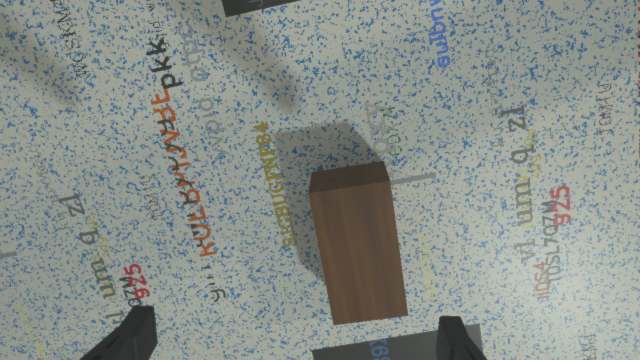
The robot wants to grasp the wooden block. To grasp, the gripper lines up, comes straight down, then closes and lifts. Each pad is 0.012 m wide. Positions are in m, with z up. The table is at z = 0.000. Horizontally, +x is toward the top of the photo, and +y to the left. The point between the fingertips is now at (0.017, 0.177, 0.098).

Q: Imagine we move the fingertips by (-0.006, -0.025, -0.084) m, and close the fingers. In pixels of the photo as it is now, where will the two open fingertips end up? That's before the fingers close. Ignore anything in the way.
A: (265, 235) and (453, 240)

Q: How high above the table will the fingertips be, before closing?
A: 0.013 m

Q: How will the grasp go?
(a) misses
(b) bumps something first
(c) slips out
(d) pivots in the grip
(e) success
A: e
